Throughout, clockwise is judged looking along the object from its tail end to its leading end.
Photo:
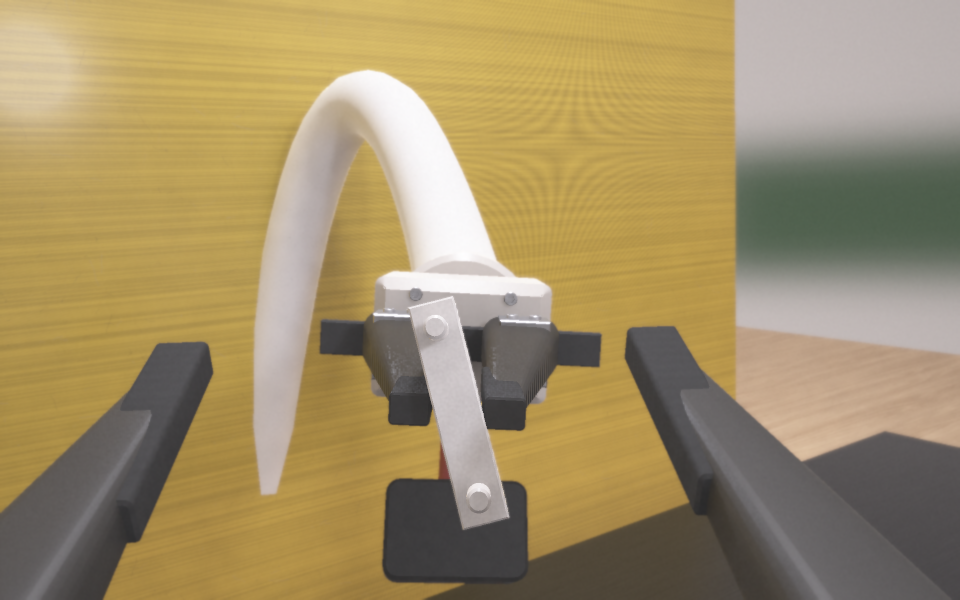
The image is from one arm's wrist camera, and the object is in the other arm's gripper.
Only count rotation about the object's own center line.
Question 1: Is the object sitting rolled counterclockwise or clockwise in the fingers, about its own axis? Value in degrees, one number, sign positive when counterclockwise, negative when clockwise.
-17
